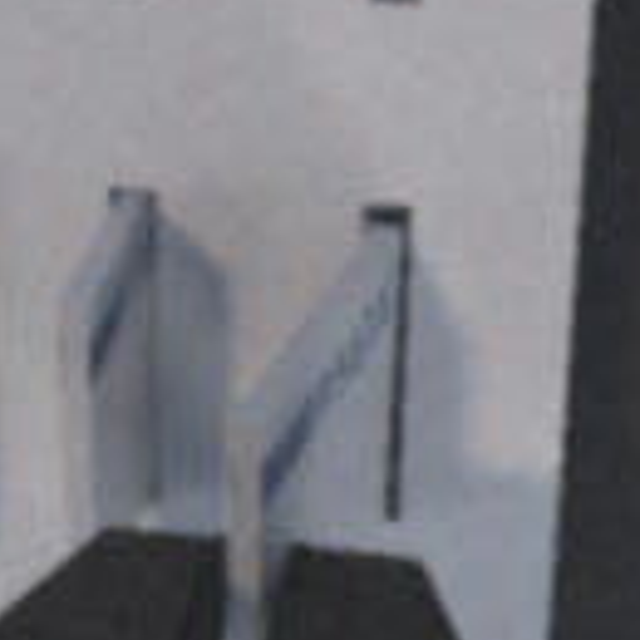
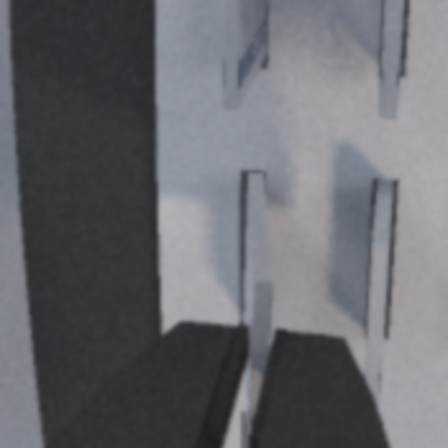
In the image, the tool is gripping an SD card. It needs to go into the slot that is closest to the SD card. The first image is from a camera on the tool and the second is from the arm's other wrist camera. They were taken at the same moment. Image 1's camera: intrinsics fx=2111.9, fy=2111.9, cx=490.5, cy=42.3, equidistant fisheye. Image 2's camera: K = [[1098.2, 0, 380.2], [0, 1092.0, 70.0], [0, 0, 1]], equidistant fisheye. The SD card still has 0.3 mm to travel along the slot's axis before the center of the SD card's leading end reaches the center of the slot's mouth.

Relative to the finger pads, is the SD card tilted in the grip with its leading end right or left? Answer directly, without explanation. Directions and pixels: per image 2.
Left

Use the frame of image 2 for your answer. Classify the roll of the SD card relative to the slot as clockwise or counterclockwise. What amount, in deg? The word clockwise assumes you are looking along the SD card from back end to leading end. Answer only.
Clockwise, 1°

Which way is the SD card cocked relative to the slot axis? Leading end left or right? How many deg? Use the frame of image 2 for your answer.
Left, 9°

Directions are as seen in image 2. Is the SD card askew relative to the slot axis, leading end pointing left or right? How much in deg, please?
Left, 9°

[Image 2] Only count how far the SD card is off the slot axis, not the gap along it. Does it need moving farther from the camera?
Yes.

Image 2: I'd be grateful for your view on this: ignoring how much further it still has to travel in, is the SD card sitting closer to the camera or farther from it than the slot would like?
closer
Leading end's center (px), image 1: (378, 378)
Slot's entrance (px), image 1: (381, 367)
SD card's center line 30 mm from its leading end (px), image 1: (253, 581)
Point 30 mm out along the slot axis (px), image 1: (339, 579)
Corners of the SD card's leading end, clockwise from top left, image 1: (373, 223), (402, 227), (383, 523), (356, 518)
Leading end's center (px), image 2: (253, 250)
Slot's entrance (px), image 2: (252, 253)
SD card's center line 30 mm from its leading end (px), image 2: (259, 362)
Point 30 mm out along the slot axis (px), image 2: (216, 363)
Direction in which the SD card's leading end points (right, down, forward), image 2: [-0.13, -0.29, 0.95]
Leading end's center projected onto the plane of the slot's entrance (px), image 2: (253, 249)
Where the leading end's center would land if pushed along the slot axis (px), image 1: (378, 376)
